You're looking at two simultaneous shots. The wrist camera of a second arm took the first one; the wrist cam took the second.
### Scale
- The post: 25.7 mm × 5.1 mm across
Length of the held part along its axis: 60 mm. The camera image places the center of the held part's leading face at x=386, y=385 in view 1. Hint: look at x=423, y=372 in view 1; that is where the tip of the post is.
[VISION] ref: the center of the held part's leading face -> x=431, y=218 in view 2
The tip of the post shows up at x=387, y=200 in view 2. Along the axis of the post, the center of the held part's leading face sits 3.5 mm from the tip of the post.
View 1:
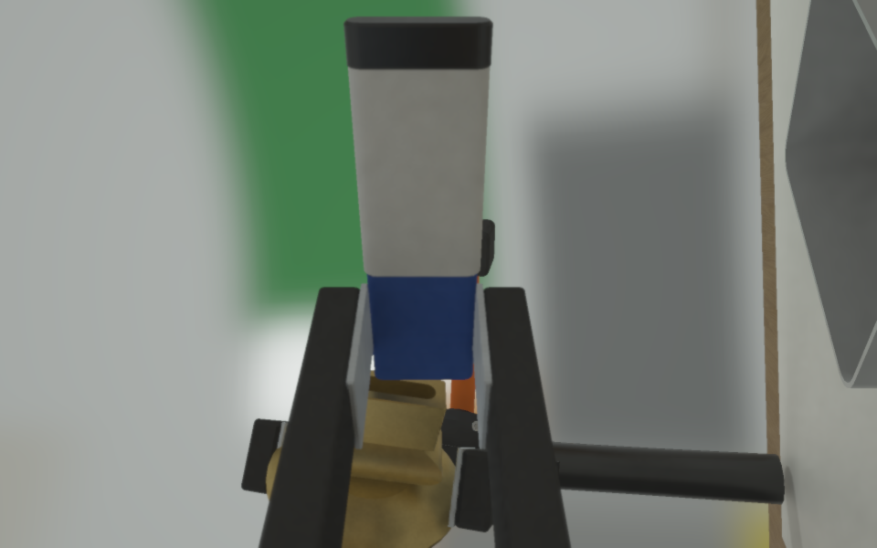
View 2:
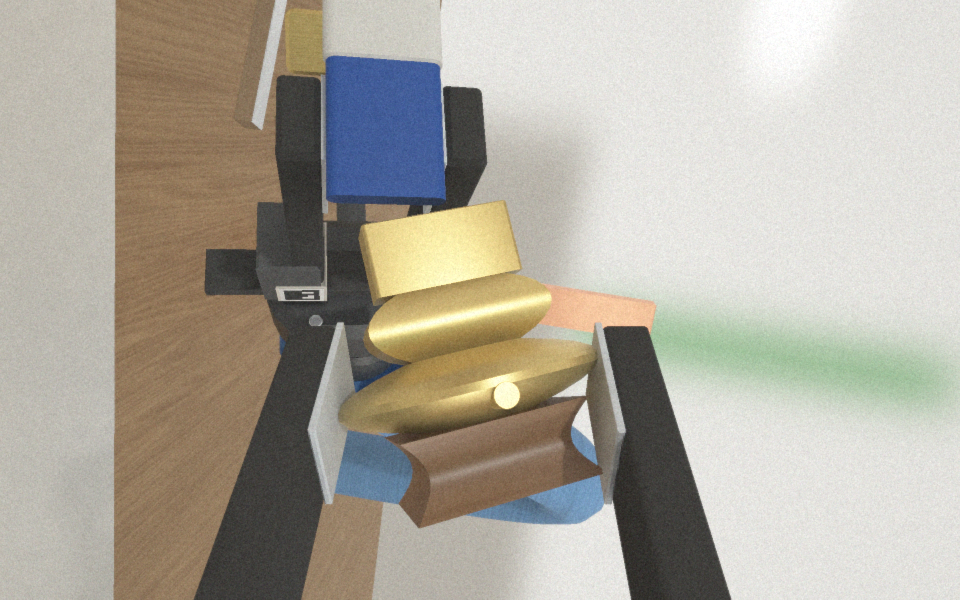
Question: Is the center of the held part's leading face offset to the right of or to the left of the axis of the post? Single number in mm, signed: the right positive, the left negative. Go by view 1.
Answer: -10
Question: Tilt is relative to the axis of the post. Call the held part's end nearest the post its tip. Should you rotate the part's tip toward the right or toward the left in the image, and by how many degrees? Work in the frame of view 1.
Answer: Toward the left, 12°
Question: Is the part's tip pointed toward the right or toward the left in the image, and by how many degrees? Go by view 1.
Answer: Toward the right, 12°
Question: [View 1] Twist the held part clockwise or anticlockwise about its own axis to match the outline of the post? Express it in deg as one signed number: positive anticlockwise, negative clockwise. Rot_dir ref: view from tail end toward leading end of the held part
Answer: 0
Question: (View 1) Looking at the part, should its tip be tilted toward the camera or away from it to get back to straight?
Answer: toward
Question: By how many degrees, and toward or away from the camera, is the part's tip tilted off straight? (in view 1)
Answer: 2 degrees, away from the camera.
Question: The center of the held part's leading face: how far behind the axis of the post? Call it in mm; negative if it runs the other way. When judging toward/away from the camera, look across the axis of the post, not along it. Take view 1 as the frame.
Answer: 0
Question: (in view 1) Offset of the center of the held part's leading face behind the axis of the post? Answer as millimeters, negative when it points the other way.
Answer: 0
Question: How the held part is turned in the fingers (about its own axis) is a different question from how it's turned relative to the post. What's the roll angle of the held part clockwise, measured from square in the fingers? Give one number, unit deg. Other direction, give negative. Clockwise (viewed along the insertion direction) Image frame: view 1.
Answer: 14
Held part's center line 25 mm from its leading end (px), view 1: x=372, y=451
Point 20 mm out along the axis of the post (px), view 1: x=424, y=426
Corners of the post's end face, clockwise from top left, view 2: x=327, y=194, x=446, y=197, x=442, y=205, x=327, y=202
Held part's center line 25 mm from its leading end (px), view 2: x=457, y=329
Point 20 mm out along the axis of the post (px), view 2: x=389, y=290
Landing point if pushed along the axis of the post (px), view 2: x=430, y=203
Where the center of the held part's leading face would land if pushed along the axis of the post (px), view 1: x=386, y=375
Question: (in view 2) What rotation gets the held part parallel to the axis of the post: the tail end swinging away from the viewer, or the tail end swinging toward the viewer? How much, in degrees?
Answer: 4° toward
